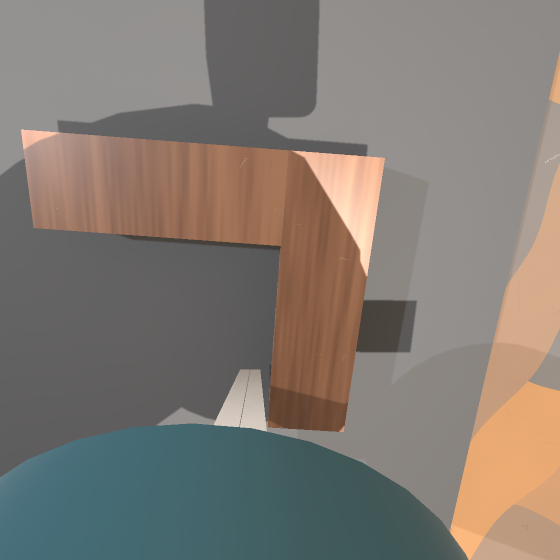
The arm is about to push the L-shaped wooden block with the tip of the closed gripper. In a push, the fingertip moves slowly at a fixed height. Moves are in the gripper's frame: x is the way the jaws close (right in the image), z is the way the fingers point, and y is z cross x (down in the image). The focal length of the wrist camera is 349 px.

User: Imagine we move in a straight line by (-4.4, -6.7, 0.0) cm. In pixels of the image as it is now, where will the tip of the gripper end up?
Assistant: (102, 178)

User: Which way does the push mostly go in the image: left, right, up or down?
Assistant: up

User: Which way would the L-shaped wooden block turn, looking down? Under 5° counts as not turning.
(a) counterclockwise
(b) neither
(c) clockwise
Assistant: c

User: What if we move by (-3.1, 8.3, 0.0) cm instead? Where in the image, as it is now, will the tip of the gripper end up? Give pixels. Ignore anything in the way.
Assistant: (179, 548)
